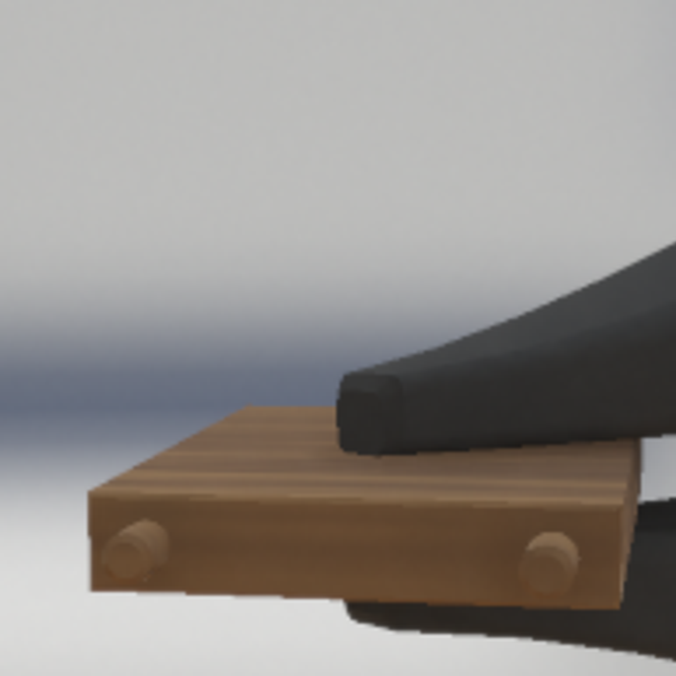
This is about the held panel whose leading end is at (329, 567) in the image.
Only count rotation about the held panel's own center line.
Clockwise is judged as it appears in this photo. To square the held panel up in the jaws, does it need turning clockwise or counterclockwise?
Counterclockwise

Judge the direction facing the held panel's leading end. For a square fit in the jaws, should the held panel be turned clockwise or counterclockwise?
Counterclockwise

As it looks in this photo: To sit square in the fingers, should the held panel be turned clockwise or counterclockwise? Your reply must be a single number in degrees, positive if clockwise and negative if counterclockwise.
-2
